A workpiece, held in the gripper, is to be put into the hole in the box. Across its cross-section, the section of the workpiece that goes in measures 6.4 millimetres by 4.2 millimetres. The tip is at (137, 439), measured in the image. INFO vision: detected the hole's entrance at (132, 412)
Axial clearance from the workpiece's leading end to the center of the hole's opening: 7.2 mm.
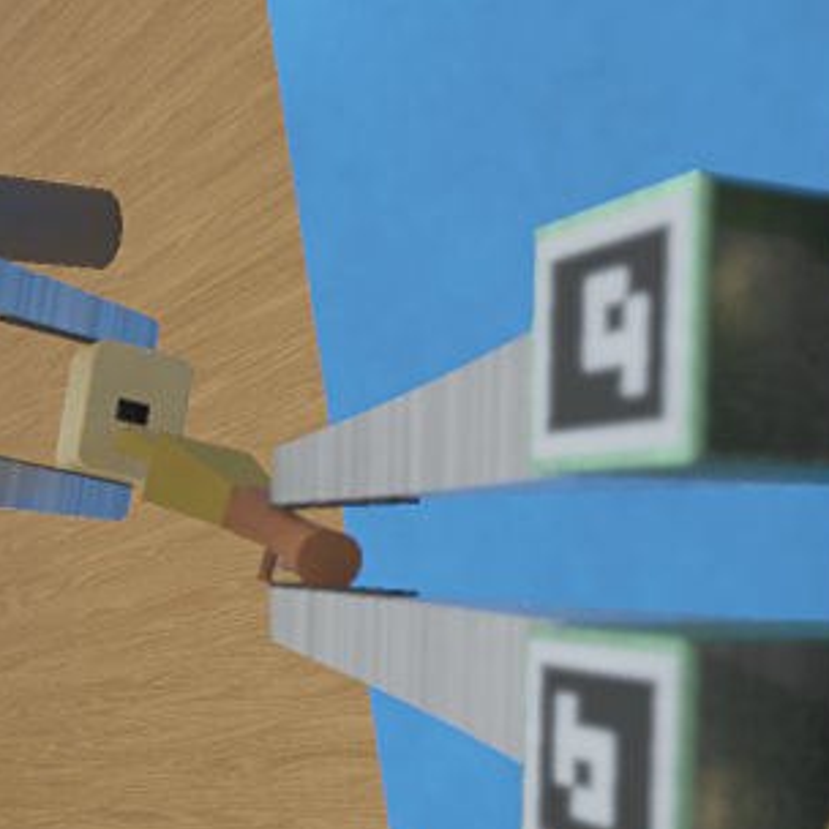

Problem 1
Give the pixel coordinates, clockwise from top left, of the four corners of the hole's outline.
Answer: (118, 397), (150, 404), (147, 427), (114, 420)
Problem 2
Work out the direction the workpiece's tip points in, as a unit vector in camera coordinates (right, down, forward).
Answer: [-0.31, -0.27, 0.91]
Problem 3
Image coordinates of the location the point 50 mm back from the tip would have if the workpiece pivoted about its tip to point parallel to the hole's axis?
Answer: (237, 416)
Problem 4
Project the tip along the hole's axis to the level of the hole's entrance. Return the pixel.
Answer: (126, 442)
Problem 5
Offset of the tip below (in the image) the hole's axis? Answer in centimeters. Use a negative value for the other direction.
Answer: 0.52
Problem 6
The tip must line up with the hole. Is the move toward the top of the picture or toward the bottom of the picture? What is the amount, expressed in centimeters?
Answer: up, 0.52 cm
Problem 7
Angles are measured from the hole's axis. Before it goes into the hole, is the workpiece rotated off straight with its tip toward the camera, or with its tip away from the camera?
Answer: It's rotated with its tip away from the camera.
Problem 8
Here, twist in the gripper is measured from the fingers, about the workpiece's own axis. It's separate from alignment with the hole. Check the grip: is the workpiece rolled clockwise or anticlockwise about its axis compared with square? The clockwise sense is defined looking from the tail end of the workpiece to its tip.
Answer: clockwise
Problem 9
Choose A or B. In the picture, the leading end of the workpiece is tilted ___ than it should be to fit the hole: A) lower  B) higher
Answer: B
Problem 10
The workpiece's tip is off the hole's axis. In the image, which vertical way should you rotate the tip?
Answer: Down
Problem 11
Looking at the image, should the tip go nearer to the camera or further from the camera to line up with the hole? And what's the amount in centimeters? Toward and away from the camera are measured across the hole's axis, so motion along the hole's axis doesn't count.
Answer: further, 0.28 cm
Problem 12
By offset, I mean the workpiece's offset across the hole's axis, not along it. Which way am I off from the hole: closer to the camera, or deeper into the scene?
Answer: Closer to the camera.
